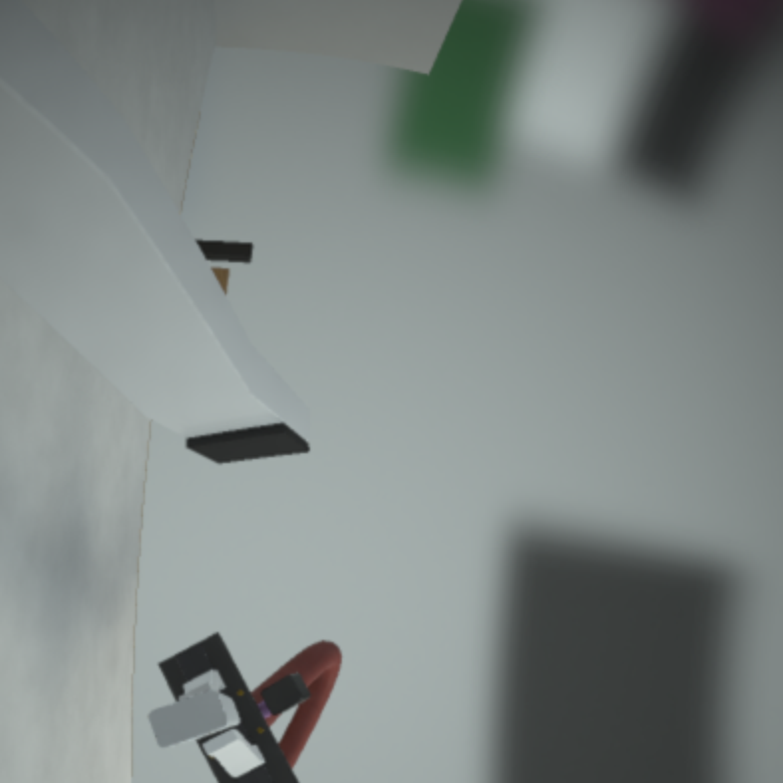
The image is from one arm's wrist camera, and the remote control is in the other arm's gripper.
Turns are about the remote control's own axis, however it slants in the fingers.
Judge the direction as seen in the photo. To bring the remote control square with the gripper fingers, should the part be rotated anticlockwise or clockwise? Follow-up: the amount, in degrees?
Anticlockwise, 7.7 degrees
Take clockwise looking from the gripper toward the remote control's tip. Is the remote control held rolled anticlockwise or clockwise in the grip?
Anticlockwise
